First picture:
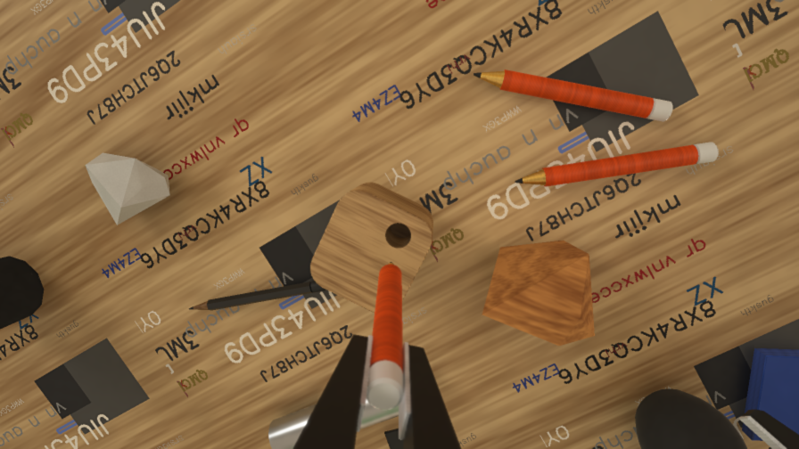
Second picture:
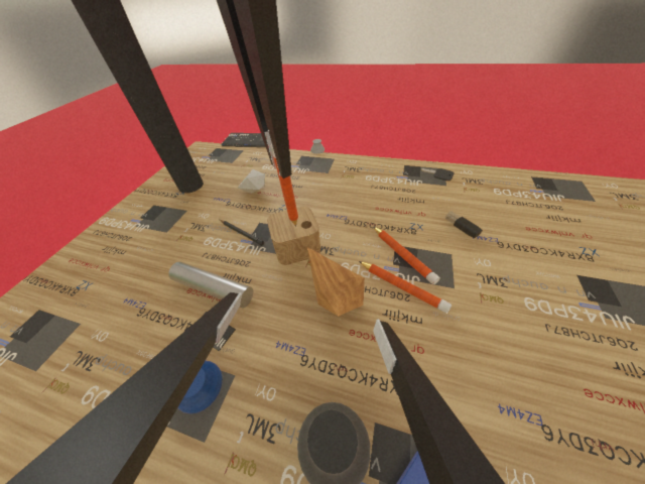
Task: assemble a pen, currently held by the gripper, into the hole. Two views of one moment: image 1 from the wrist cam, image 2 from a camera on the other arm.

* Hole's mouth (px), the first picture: [398, 235]
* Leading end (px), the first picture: [391, 262]
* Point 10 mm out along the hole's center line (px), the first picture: [396, 239]
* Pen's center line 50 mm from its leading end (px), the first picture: [388, 307]
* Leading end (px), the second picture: [295, 226]
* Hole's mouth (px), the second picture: [306, 224]
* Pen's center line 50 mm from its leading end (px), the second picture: [288, 194]
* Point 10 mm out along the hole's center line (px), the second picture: [305, 218]
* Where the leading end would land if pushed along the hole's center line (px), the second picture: [296, 229]
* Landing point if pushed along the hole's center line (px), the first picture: [391, 260]

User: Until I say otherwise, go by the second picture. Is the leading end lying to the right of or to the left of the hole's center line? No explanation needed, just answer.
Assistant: Left

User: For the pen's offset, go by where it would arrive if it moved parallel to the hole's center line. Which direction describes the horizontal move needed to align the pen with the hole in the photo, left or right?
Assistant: Right

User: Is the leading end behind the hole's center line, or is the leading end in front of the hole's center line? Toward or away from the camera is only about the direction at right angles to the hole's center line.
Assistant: In front

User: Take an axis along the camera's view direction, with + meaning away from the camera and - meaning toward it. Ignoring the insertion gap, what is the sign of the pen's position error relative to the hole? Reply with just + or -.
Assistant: -

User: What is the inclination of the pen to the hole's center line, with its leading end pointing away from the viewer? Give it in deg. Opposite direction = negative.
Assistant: 7

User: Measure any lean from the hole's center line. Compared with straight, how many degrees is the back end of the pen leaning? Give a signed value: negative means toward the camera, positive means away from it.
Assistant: -7°

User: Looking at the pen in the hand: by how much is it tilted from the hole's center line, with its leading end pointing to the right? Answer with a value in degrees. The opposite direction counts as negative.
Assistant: 1
